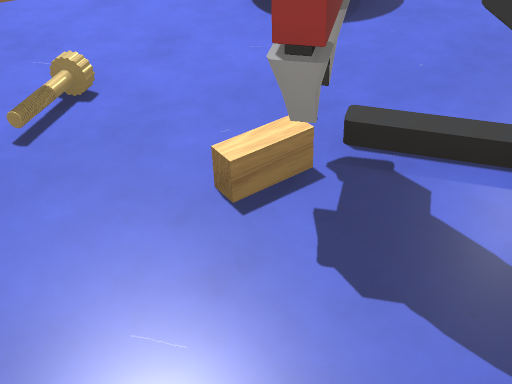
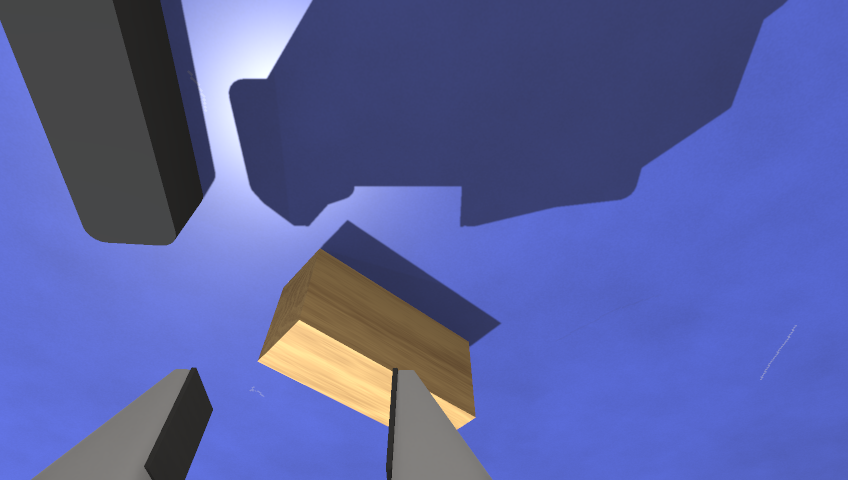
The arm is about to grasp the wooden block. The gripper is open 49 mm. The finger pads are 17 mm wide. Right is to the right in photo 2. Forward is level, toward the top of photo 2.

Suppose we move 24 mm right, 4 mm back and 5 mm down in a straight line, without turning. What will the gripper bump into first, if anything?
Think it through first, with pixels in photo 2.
Path of the gripper's tip: (299, 388) to (391, 382)
Height above the table: 58 mm to 54 mm
Nothing is in the way.
Answer: Nothing
